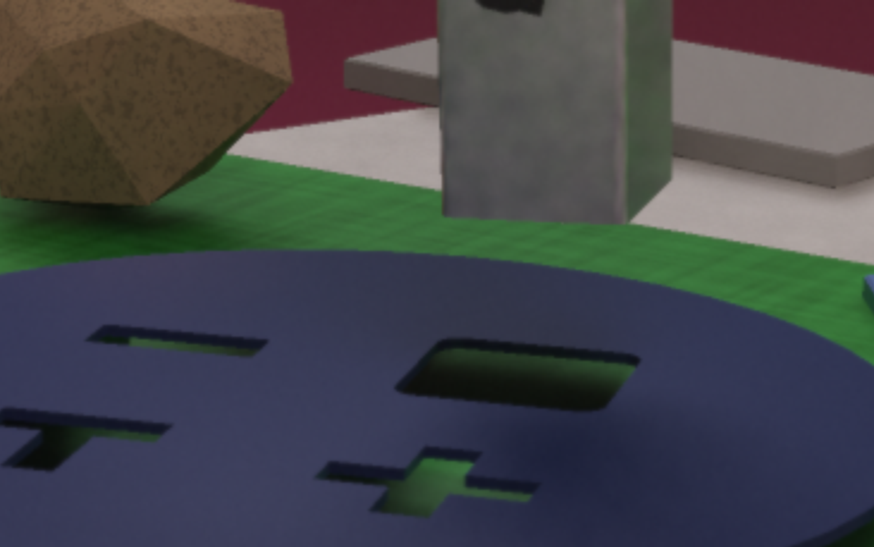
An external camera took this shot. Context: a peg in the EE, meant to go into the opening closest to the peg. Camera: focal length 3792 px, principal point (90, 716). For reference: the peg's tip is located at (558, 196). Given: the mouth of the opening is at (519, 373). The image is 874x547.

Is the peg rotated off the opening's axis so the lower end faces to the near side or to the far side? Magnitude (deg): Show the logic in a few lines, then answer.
If it were straight, the peg would be seen about 76° from end-on
It's seen about 75° from end-on
Its tail end leans 76 - 75 = 1° to the near side, so its lower end points to the far side
=> far side, 1 deg
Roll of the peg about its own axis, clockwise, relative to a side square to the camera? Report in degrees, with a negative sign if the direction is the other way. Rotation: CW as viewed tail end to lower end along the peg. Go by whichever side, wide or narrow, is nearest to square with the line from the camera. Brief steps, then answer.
Across its lower end, its midline runs from (467, 193) to (651, 200)
Square to the camera, that would run from (463, 199) to (654, 193)
So it's rolled about 16° clockwise
=> 16
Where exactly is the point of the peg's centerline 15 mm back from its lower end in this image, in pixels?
(557, 98)
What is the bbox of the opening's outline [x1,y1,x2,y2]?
[388, 335, 646, 414]
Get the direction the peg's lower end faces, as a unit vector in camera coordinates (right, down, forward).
[0.06, 0.93, 0.37]
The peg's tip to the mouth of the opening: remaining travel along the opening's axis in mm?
27.8 mm
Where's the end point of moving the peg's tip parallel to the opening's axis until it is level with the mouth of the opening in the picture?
(550, 375)
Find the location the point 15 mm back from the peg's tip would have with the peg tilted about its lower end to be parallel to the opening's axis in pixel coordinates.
(562, 97)
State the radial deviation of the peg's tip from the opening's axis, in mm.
4.8 mm
